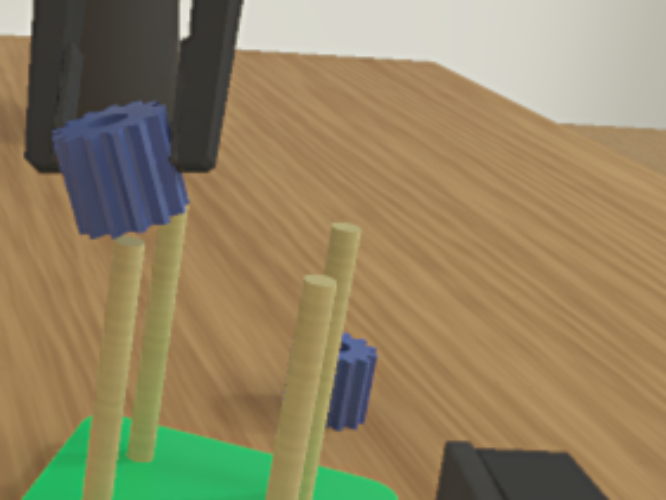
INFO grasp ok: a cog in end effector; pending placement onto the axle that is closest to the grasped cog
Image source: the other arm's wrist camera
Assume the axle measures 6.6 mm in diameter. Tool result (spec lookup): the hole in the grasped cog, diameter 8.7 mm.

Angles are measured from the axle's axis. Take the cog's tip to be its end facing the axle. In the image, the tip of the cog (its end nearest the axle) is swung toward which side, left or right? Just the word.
right
